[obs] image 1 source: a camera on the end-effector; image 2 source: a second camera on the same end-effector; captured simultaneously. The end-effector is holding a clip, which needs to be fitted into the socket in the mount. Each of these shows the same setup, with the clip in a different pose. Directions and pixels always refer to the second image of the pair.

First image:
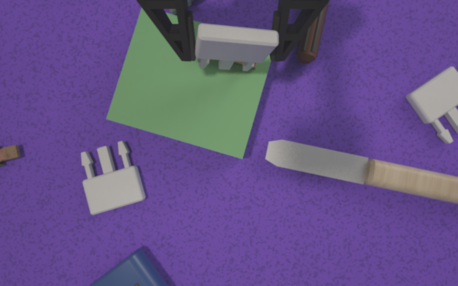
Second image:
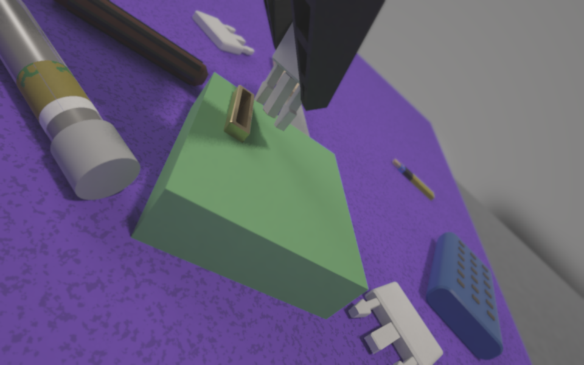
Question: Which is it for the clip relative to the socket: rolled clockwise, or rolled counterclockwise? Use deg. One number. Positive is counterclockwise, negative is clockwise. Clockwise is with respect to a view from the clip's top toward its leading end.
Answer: 16.4

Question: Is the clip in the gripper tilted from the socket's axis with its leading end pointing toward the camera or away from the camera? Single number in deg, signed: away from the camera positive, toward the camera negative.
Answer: -9.9

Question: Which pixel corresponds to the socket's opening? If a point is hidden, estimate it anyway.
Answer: (244, 106)

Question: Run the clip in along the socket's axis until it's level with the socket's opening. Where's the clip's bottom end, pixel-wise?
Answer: (263, 119)

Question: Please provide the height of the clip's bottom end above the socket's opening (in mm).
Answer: 2.9

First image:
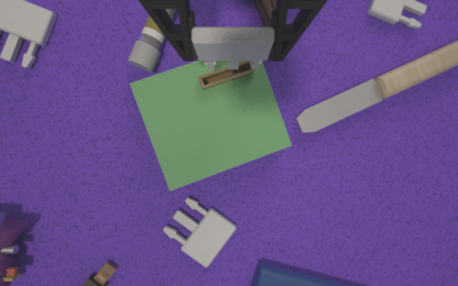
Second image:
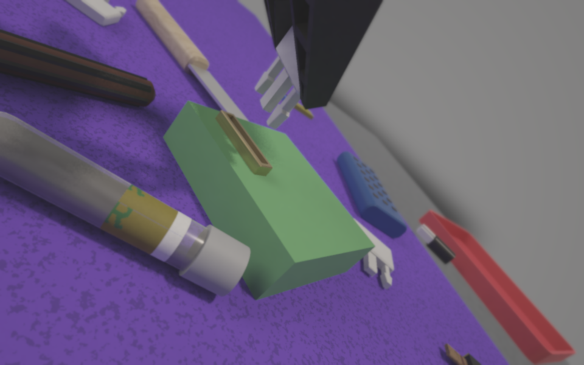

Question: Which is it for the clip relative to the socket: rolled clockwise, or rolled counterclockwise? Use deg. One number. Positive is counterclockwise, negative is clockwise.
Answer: -20.1

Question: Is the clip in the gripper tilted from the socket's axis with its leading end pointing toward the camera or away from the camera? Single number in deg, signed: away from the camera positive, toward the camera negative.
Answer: 6.1

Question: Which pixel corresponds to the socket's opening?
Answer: (246, 137)

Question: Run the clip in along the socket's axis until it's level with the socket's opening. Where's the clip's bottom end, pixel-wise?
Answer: (243, 133)

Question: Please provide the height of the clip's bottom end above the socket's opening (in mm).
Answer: 14.7
